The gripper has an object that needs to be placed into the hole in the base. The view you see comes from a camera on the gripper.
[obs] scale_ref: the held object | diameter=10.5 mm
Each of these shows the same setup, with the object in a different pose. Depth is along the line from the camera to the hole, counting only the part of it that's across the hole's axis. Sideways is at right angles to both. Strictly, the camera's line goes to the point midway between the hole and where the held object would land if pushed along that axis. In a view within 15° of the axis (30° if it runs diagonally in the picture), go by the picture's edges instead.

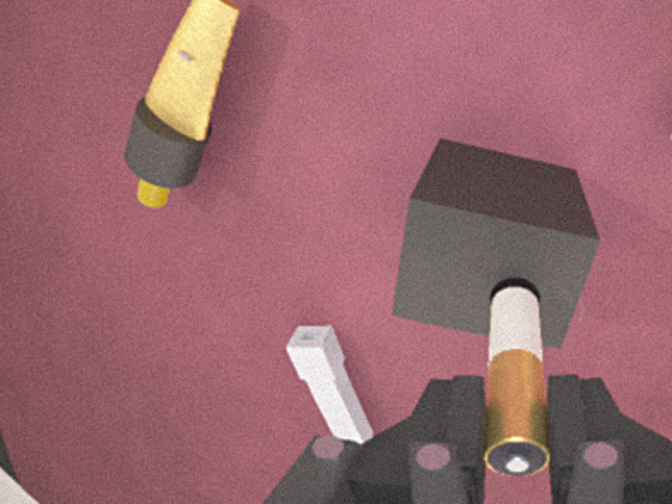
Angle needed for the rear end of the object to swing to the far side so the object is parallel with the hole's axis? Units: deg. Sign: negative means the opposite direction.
0
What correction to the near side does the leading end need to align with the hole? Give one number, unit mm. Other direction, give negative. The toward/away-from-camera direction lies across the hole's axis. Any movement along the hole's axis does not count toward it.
0
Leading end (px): (515, 305)
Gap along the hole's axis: 3 mm

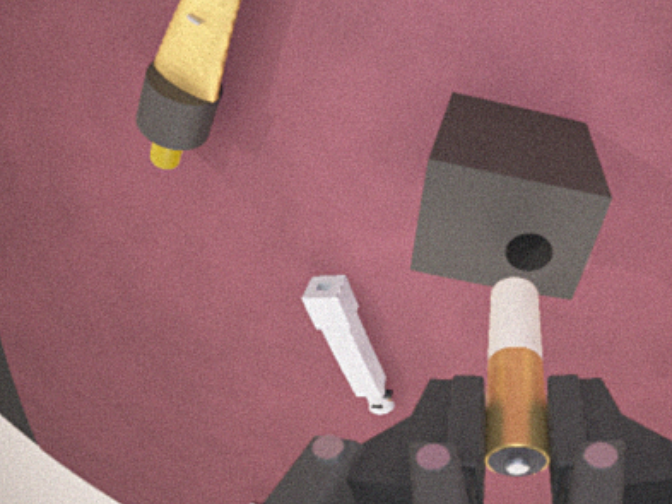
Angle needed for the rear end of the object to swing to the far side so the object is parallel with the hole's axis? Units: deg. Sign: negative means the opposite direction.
2
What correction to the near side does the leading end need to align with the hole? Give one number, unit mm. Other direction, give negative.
2
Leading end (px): (514, 294)
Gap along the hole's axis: 13 mm

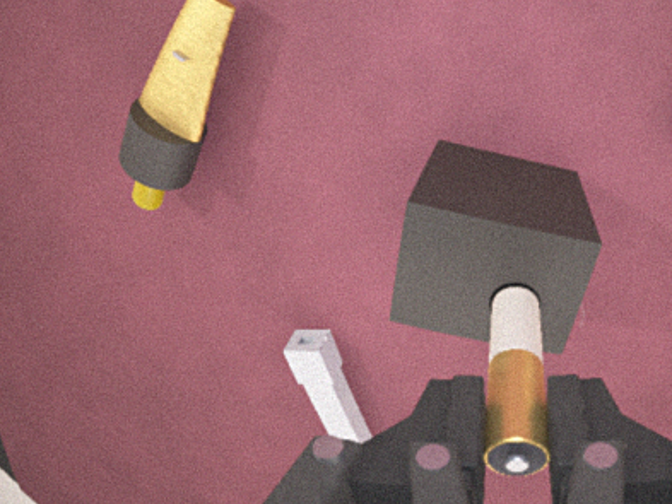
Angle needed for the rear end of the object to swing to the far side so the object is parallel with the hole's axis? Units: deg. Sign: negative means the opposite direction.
0
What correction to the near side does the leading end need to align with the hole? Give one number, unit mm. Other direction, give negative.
0
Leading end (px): (515, 305)
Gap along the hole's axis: 0 mm

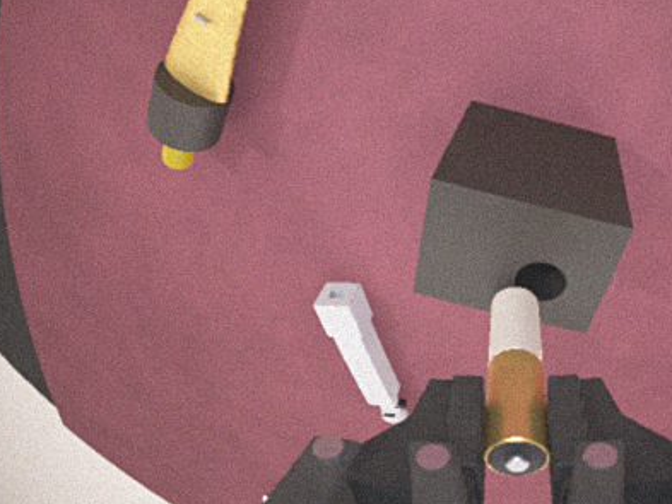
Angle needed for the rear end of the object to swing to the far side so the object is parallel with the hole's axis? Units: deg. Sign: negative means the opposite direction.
9
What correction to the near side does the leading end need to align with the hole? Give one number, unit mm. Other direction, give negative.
6
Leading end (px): (515, 305)
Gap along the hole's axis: 2 mm

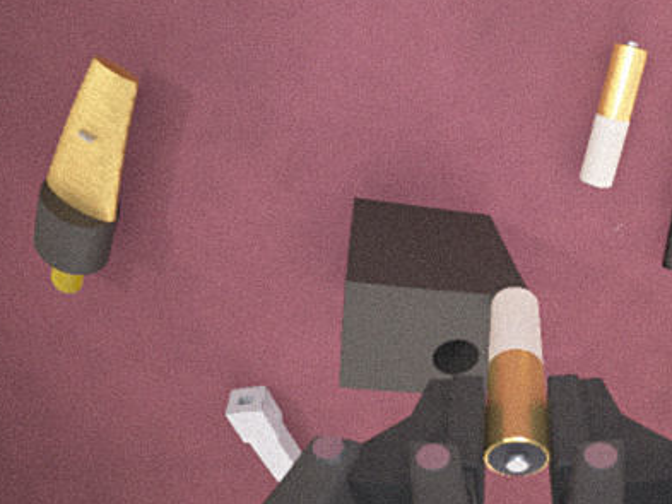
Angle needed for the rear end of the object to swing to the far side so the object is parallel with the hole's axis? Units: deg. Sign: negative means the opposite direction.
4
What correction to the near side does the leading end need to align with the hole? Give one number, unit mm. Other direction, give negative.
-12
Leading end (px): (515, 305)
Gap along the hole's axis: 3 mm

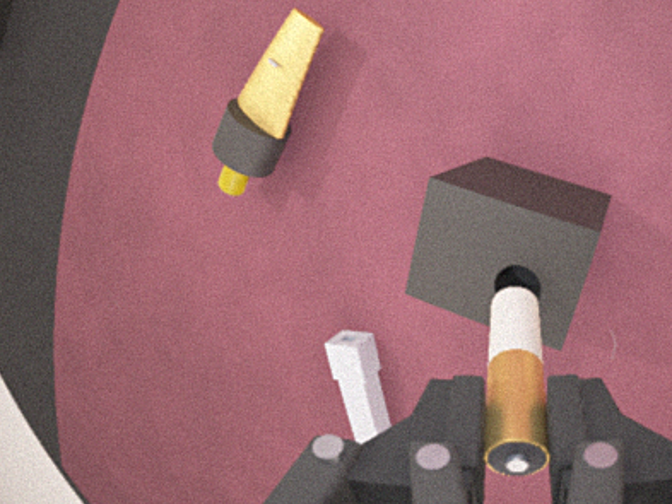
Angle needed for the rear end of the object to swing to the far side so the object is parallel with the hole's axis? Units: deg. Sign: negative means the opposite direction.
-3
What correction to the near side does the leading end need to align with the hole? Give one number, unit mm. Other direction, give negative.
1
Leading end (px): (515, 305)
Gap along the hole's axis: 6 mm

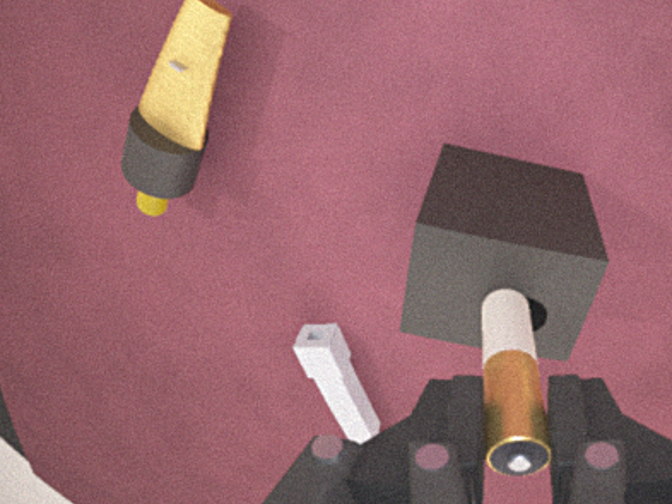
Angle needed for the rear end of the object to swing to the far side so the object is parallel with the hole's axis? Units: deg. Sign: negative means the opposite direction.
5
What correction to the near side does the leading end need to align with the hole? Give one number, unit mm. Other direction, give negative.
-3
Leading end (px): (505, 307)
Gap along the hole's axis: 1 mm

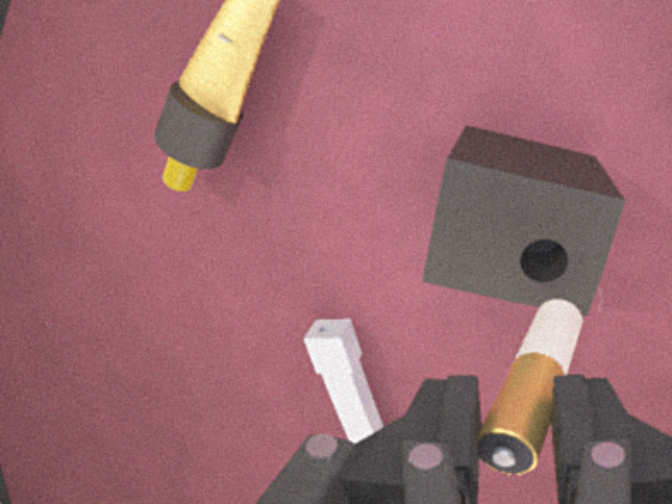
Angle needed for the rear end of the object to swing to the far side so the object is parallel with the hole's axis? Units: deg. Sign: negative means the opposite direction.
3
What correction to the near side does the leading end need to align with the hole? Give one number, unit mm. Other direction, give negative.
10
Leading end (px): (559, 318)
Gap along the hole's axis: 11 mm
